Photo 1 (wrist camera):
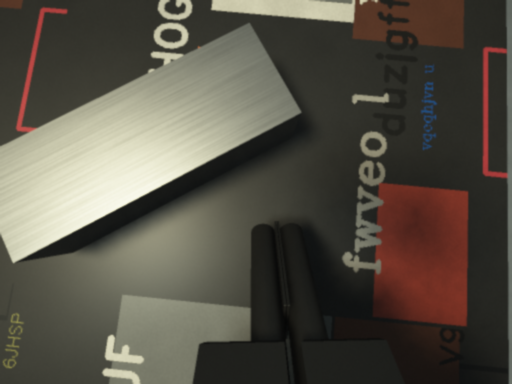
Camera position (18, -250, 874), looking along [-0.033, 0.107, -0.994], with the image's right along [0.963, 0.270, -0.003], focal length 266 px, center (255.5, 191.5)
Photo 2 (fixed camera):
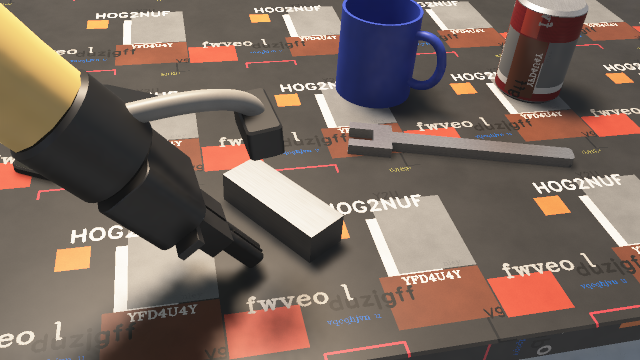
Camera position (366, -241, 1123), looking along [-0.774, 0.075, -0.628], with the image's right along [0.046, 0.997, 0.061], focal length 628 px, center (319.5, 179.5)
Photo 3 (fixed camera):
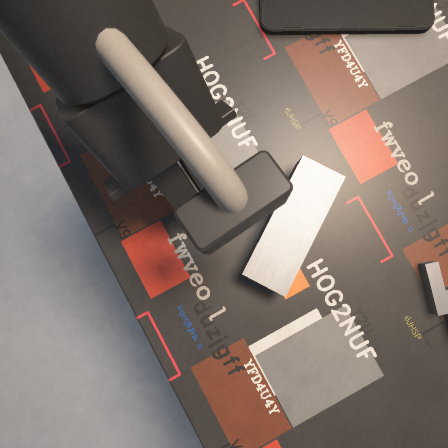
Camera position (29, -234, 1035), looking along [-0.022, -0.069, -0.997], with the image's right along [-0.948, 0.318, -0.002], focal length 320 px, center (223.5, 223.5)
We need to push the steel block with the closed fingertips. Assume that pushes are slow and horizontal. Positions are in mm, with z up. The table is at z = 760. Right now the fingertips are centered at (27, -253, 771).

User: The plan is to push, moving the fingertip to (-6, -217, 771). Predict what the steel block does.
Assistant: It slides, and turns counterclockwise by about 20° (seen from above).

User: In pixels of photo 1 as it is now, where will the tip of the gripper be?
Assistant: (220, 125)

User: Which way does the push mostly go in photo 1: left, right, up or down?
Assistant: up

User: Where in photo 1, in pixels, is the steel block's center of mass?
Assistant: (153, 148)

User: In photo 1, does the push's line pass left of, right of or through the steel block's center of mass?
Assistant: Right of it

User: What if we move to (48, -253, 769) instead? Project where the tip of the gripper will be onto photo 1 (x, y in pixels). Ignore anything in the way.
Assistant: (328, 251)

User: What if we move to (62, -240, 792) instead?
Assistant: (404, 228)
